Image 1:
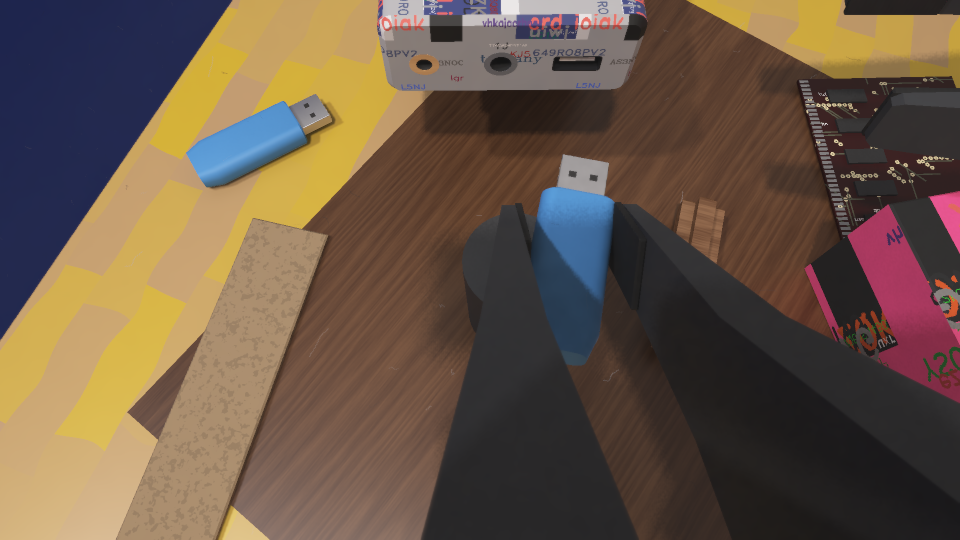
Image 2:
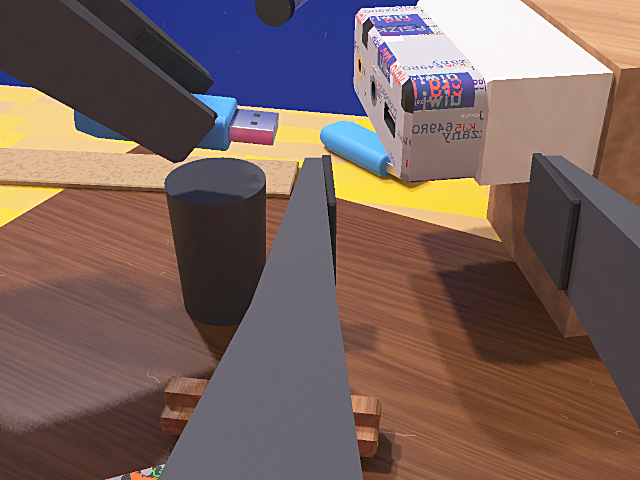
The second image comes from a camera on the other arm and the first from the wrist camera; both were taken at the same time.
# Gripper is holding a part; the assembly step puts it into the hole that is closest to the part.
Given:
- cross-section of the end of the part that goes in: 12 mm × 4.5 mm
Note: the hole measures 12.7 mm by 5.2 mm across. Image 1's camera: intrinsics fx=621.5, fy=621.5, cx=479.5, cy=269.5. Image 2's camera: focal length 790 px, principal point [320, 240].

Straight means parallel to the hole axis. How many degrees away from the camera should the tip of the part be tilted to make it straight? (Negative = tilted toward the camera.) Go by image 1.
-7°

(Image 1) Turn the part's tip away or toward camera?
toward

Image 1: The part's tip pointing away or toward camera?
away

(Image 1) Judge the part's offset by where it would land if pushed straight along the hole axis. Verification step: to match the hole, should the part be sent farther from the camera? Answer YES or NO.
NO

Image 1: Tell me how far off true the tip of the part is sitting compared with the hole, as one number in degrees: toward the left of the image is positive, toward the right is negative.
-12°

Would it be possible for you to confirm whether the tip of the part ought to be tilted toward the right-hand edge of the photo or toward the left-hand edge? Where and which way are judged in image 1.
It ought to be tilted toward the left-hand edge.
